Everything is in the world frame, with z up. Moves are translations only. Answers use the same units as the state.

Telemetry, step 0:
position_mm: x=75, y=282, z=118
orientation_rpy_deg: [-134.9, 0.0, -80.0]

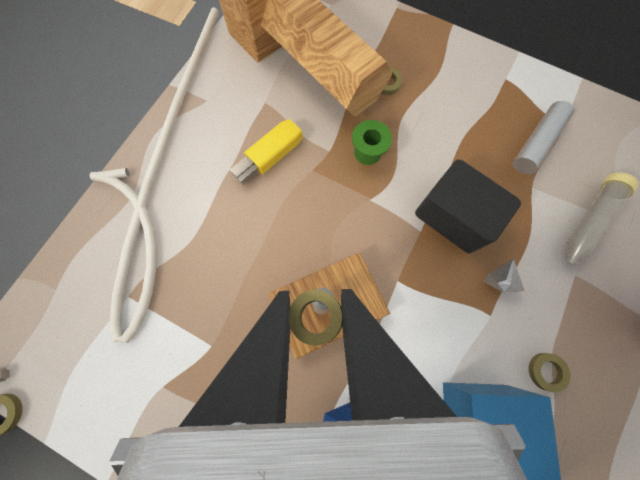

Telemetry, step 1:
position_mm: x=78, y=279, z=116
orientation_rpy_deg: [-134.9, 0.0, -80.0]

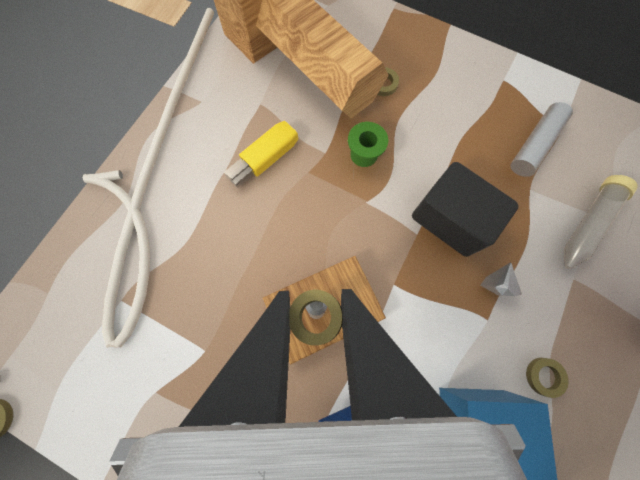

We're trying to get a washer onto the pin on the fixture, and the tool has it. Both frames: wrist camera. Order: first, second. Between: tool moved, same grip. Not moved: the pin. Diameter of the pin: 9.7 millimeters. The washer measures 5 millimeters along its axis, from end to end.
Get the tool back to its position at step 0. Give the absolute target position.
x=75, y=282, z=118
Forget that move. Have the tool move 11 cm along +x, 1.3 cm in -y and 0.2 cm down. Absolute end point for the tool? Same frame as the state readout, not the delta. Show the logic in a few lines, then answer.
Now at x=78, y=279, z=116
Move by x=110, y=-13, z=-2
x: 78 + 110 = 188
y: 279 - 13 = 266
z: 116 - 2 = 114
=> x=188, y=266, z=114
